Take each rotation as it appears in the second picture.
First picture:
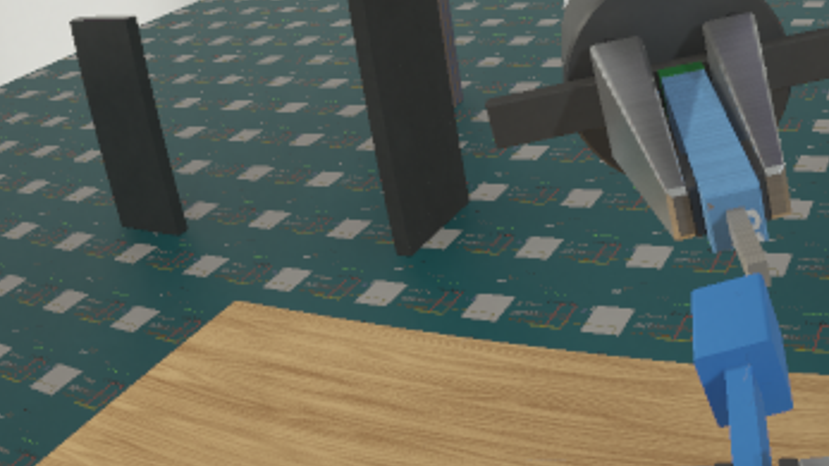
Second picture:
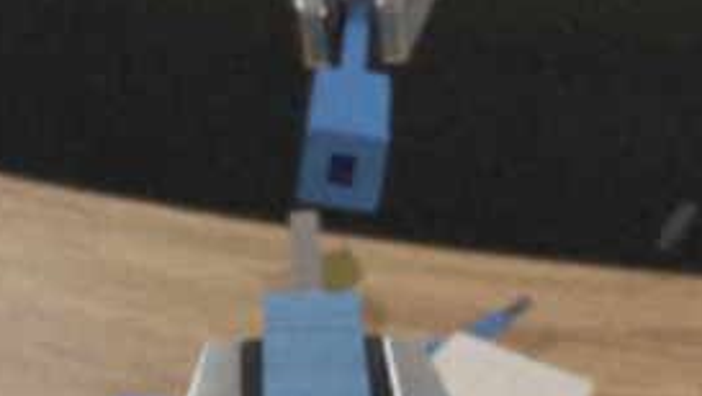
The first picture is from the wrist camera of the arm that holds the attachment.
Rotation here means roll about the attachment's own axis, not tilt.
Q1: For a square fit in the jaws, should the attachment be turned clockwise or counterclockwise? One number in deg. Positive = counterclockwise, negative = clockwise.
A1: 13
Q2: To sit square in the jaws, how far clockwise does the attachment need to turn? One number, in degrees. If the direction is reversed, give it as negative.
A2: -13
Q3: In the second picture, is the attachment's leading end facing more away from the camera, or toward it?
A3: toward
